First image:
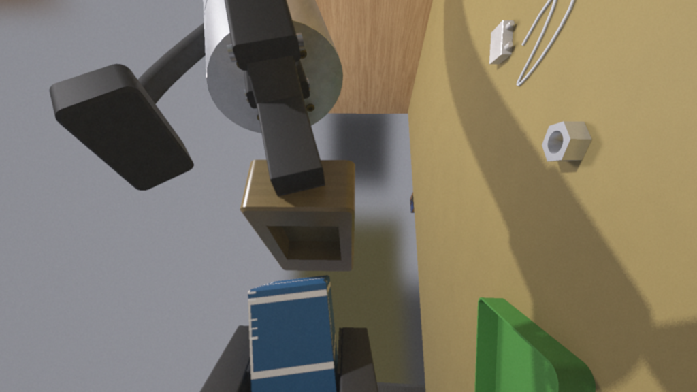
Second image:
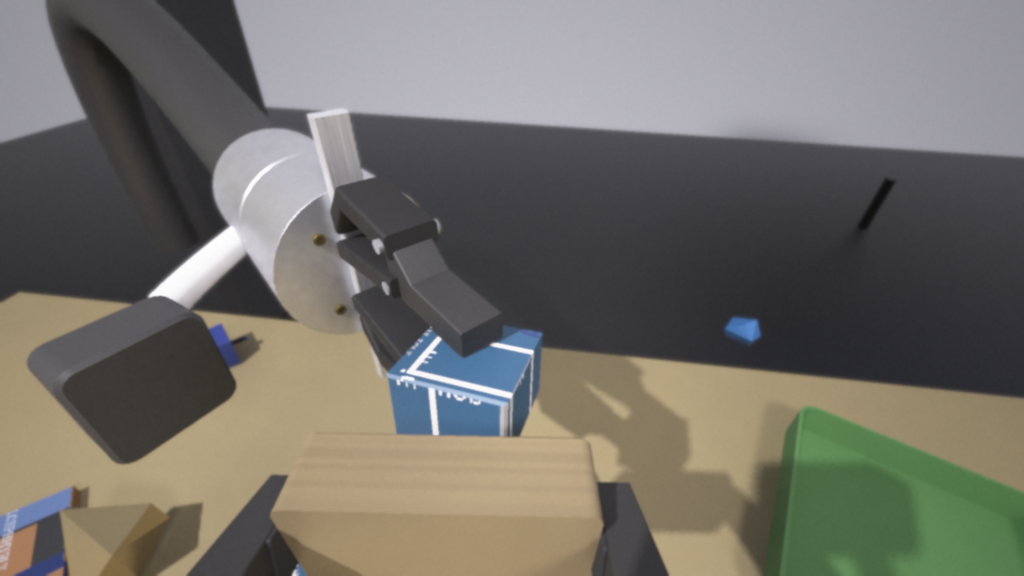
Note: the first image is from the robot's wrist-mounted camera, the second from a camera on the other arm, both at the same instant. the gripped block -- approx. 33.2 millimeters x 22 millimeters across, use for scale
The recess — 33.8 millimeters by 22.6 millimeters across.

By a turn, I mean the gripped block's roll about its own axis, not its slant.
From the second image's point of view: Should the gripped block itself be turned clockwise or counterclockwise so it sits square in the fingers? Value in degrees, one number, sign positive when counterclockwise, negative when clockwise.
-1
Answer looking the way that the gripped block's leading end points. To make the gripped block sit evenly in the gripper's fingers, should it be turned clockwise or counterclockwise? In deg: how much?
Counterclockwise, 1 degree
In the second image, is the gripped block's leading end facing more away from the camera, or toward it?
Toward
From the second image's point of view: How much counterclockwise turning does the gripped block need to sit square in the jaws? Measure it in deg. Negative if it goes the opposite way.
-1
